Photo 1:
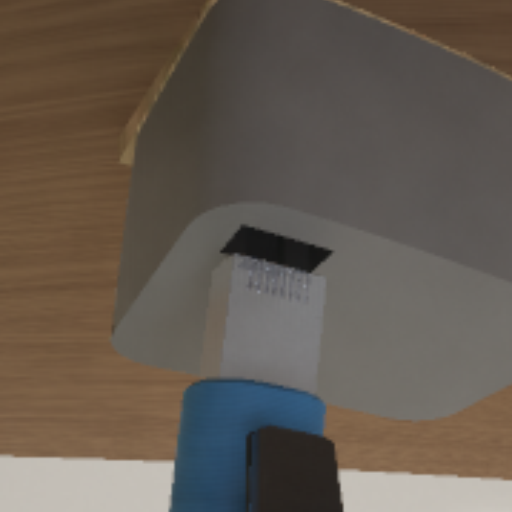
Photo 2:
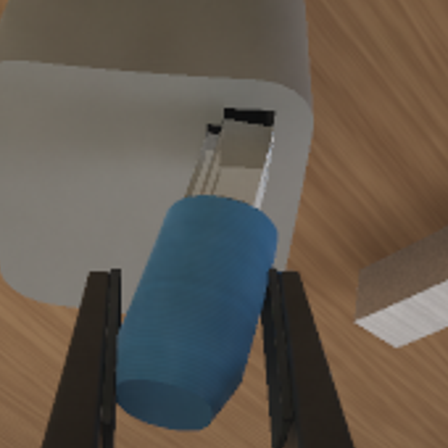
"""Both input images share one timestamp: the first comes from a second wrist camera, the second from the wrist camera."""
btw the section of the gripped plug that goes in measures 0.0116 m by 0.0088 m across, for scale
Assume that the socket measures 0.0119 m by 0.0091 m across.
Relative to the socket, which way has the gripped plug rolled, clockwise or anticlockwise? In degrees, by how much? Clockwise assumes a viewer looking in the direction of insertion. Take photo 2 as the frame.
0°
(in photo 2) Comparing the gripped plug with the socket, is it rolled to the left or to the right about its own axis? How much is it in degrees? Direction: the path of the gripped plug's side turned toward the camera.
0°
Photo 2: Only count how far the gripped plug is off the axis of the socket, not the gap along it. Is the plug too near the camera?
Yes
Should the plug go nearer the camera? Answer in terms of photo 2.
No
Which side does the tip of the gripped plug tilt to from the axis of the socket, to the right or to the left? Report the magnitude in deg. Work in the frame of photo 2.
right, 10°
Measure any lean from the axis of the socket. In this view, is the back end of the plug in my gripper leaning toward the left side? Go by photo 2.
Yes
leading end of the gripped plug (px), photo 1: [269, 272]
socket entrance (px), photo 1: [276, 251]
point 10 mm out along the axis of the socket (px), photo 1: [273, 325]
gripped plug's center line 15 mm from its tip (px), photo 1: [255, 395]
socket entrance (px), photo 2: [246, 139]
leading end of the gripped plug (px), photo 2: [246, 151]
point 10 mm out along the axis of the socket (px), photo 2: [244, 192]
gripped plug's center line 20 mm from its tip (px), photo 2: [211, 265]
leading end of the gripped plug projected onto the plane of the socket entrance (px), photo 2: [247, 135]
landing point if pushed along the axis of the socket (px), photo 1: [270, 249]
